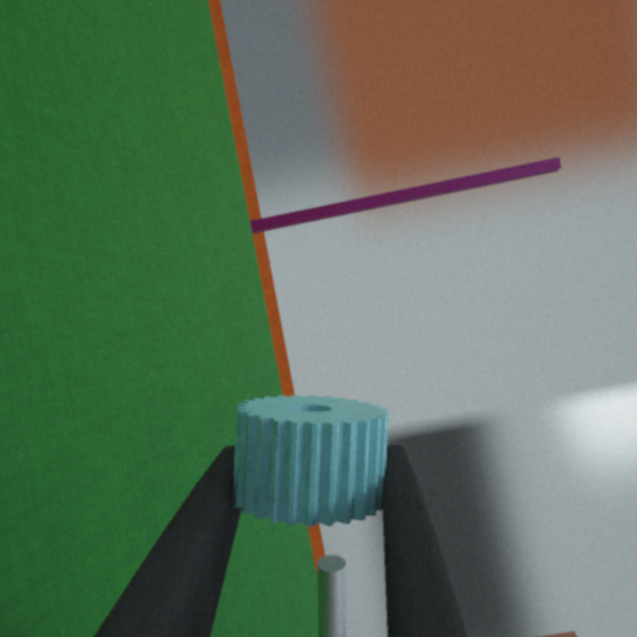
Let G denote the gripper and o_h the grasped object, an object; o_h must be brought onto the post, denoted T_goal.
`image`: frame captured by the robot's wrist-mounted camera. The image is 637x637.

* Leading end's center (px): (308, 499)
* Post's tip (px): (331, 563)
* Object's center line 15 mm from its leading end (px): (312, 419)
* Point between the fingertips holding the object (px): (314, 464)
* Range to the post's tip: 14.1 cm
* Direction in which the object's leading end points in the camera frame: [-0.05, 1.00, 0.04]
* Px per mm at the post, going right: 5.3
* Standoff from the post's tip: 13.4 mm
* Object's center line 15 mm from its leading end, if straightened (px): (307, 424)
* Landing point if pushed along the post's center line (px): (310, 562)

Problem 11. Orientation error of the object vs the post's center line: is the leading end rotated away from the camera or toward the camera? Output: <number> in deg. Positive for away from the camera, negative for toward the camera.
-12

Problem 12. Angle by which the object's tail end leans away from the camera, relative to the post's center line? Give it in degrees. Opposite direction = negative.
12

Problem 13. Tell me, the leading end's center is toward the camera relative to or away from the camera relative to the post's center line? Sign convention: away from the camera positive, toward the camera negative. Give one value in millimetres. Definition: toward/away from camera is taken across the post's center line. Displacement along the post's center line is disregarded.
0.3

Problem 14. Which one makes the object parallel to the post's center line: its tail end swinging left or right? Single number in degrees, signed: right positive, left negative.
-3

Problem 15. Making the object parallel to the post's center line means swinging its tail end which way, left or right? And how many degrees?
Left, 3 degrees
